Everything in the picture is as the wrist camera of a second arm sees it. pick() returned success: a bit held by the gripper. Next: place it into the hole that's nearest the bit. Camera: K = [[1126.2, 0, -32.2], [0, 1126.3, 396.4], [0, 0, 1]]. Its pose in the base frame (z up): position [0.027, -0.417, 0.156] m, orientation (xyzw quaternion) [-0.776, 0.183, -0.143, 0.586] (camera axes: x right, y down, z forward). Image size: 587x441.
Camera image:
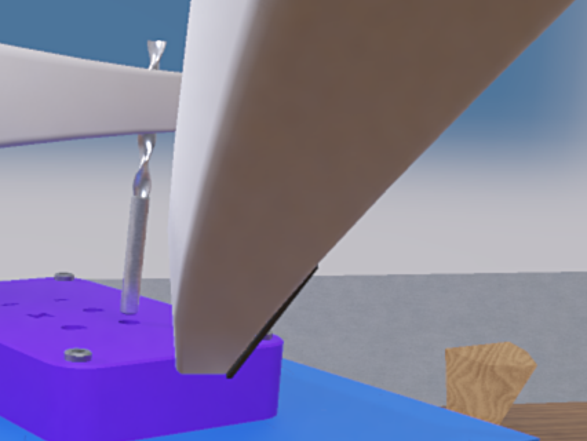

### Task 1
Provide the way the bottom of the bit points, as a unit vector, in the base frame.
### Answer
[-0.04, 0.04, -1.00]
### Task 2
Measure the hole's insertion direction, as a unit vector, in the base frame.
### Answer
[0.00, 0.00, -1.00]
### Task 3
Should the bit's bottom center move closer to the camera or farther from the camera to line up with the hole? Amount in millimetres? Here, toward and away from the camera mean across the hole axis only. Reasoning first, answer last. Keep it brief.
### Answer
Bottom at x=128, y=313, hole at x=129, y=322
Gap along the axis ≈ 1.9 mm
Pushed straight in, it lands at x=128, y=322
Its miss has a component of 0.2 px closer to the camera
Scale that way ≈ 0.98 px/mm
Offset = 0.2 / 0.98 = 0.2 mm
Final answer: 0.2 mm farther
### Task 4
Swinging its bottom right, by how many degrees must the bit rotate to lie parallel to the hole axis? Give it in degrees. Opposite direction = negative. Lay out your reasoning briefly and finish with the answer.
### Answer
Bottom at x=128, y=313
50 mm back along its center line: x=154, y=62
If it were straight, that would be at x=140, y=62
The difference has a component of 14.1 px right
At about 5.18 px/mm, that's 14.1 / 5.18 = 2.7 mm
Its upper end leans asin(2.7 / 50) = 3° that way, so its bottom points left
Final answer: 3
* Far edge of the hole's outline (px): x=129, y=319
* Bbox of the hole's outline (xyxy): [118, 319, 140, 324]
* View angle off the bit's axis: 78°
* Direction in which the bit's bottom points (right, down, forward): [-0.06, 0.95, 0.29]
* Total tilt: 3°
